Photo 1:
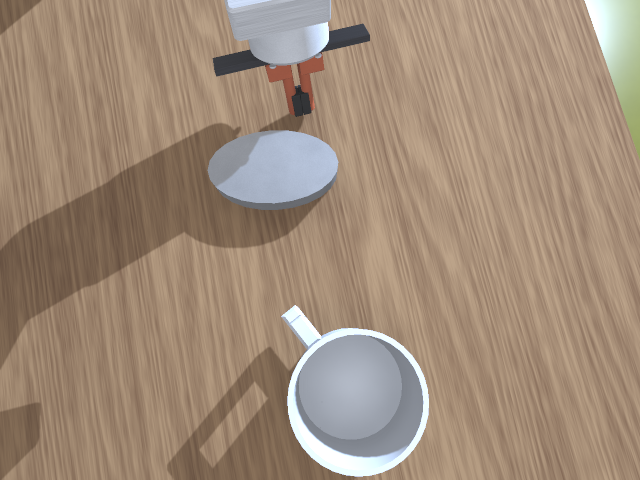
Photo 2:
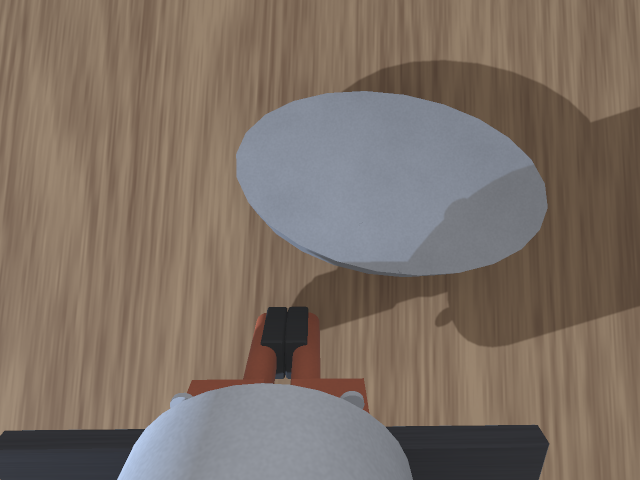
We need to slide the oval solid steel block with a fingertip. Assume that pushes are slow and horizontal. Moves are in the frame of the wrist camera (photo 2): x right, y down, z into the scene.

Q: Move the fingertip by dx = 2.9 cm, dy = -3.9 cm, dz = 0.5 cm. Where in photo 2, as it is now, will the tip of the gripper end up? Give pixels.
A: (368, 214)

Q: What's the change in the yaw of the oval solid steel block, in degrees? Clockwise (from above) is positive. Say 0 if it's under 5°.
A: 0

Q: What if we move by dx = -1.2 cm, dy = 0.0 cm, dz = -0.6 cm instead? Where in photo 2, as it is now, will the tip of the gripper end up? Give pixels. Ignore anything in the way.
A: (250, 327)
